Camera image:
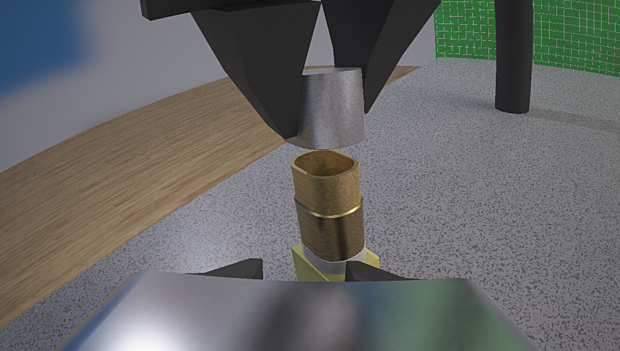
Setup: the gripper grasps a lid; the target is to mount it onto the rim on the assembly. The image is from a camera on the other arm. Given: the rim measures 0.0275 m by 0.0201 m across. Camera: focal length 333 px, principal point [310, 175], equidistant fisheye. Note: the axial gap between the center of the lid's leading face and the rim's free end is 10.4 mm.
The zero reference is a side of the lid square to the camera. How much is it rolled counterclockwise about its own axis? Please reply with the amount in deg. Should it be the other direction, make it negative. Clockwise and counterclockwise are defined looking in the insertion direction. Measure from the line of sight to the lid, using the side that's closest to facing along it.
33
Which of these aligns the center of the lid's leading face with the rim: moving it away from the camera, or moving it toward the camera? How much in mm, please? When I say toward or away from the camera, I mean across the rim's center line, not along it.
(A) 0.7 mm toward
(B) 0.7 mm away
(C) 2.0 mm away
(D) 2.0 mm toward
C
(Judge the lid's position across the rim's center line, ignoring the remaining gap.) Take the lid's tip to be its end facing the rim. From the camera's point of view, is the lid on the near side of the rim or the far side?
The near side.
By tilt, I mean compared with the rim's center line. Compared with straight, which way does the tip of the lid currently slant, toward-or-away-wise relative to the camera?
Toward the camera
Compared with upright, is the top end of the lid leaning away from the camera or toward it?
away
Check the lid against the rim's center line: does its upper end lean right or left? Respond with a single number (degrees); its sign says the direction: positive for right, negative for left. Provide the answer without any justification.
1
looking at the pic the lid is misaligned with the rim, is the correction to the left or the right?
to the left
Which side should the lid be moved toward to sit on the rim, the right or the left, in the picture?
left
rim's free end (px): [323, 162]
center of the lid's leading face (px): [322, 137]
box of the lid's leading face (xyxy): [282, 127, 365, 150]
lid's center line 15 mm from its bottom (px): [318, 94]
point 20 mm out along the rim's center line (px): [317, 109]
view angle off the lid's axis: 75 degrees
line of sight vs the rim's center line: 66 degrees
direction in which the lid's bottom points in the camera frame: [0.10, 0.93, 0.36]
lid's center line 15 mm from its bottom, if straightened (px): [317, 95]
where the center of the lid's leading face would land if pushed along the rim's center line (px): [325, 164]
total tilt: 5 degrees
